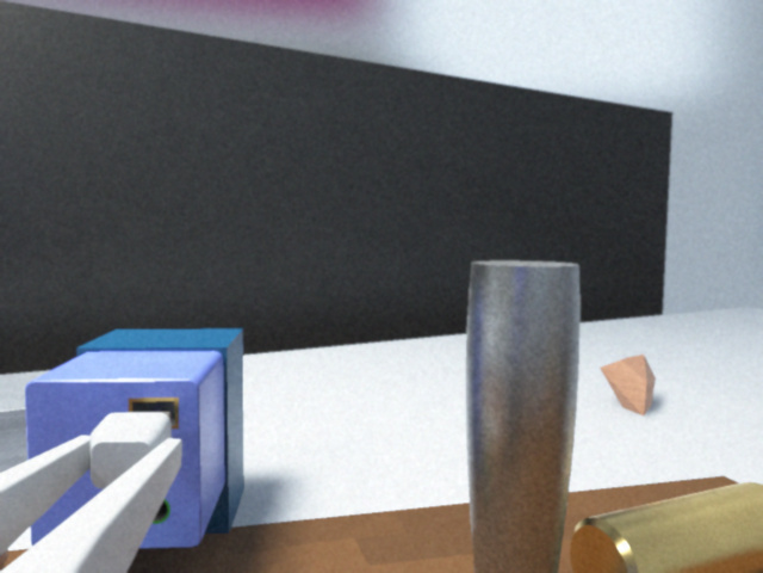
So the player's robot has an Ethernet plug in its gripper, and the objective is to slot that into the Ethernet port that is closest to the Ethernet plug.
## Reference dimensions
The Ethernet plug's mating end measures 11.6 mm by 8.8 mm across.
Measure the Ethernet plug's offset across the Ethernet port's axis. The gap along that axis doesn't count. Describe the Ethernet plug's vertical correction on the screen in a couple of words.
Move it up

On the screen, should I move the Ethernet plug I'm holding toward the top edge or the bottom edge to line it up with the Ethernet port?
top

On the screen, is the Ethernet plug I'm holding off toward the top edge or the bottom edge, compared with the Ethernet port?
bottom

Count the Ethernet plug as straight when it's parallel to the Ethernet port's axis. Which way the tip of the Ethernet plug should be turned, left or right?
It should be turned to the right.

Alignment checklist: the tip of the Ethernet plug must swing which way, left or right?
right
